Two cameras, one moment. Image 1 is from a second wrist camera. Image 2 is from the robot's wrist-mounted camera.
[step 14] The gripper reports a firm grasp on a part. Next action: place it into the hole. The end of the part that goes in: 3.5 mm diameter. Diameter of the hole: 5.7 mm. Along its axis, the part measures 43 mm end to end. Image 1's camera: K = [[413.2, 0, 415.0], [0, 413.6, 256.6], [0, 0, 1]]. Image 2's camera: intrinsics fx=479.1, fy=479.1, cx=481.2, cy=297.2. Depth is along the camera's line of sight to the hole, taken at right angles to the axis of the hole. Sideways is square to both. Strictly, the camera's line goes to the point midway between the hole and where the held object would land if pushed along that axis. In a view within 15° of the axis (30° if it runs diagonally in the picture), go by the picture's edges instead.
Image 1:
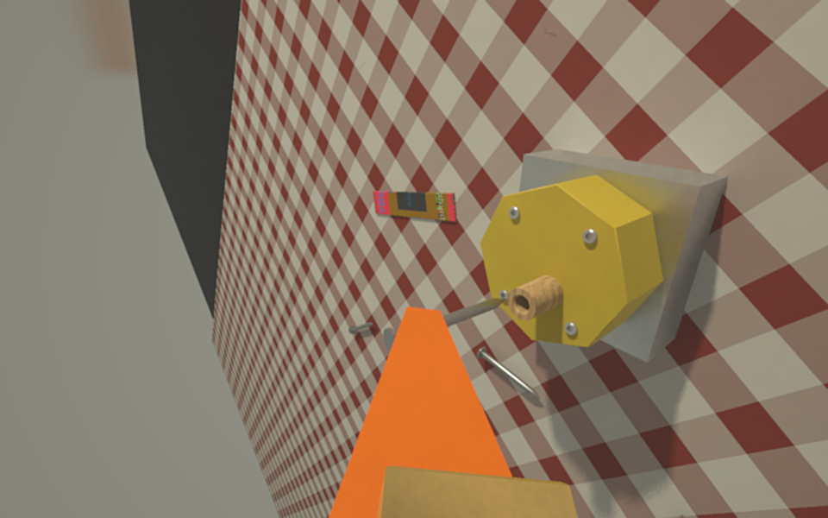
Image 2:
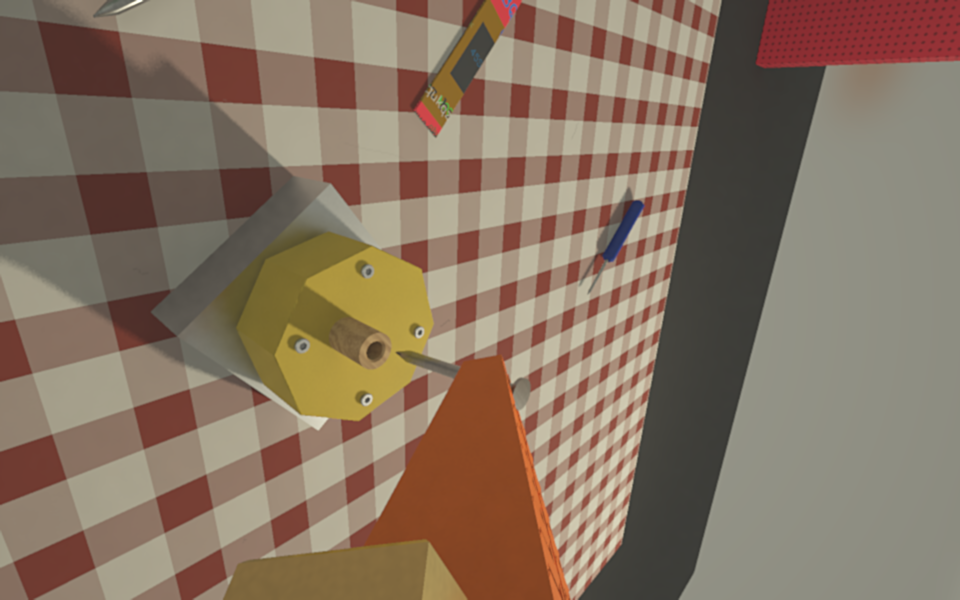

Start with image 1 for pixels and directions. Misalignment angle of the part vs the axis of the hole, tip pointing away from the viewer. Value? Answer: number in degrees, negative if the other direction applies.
-6
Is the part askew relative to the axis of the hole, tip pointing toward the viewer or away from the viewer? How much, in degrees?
6° toward
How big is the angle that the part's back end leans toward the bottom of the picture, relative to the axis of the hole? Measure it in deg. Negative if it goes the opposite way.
-3
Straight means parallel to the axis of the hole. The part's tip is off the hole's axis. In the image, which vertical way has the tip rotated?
Down
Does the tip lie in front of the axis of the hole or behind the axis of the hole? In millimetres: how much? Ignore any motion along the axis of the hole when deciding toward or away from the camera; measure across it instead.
1 mm behind
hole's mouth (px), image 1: (521, 304)
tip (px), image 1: (505, 298)
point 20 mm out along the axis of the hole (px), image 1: (479, 325)
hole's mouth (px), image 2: (375, 351)
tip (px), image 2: (396, 352)
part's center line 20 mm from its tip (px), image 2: (448, 369)
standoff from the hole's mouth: 4 mm
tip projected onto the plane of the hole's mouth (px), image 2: (386, 347)
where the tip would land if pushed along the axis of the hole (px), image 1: (514, 294)
